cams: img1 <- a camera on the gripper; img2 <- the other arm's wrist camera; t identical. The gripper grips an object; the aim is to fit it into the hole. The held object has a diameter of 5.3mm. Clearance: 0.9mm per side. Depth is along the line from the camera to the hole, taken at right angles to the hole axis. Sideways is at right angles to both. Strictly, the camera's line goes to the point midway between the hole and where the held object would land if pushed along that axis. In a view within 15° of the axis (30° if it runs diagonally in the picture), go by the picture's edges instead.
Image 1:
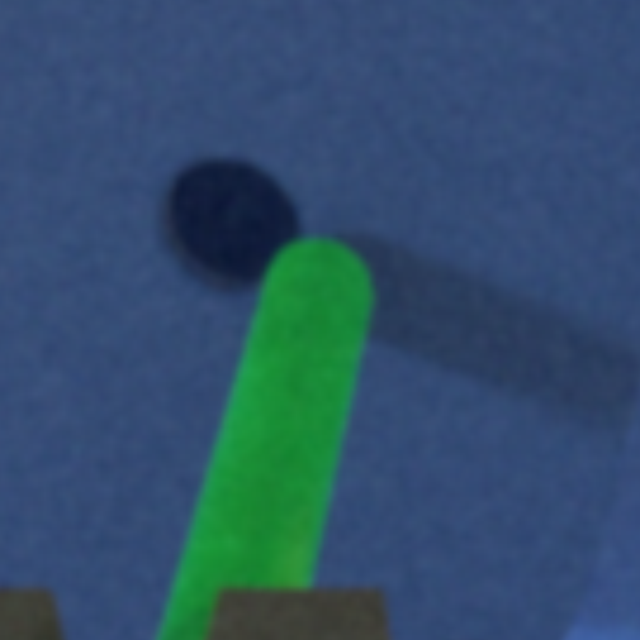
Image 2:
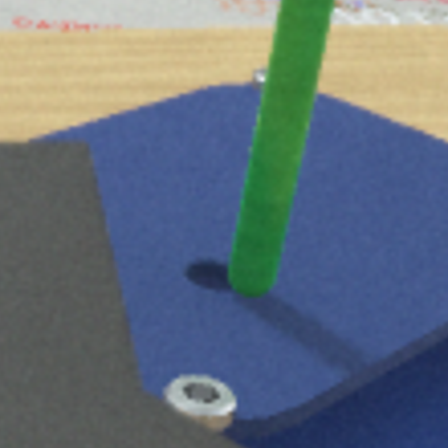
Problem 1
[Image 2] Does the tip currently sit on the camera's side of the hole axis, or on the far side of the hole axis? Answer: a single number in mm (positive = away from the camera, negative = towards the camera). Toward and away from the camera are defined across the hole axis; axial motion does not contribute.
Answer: -3.4

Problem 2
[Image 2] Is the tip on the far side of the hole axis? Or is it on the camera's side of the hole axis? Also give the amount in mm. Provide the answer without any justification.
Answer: camera's side, 3.4 mm

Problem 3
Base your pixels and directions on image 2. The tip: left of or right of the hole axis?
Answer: right

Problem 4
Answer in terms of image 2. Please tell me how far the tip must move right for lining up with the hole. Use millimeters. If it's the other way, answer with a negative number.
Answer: -3.8

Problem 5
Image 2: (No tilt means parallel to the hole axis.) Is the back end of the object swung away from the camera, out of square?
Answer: No
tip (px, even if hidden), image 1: (325, 269)
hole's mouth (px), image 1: (230, 231)
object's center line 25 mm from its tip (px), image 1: (256, 536)
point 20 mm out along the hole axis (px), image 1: (142, 397)
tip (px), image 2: (248, 293)
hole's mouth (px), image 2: (216, 274)
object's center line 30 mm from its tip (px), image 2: (299, 39)
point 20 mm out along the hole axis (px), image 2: (248, 107)
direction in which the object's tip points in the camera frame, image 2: [-0.11, 0.82, 0.56]
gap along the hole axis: 0.2 mm
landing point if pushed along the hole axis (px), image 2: (248, 294)
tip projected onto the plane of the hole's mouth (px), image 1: (325, 268)

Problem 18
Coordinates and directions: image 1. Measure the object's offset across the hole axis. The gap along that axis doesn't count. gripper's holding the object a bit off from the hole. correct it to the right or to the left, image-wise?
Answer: to the left

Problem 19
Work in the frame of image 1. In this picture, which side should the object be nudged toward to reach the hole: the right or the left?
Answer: It should be nudged toward the left.
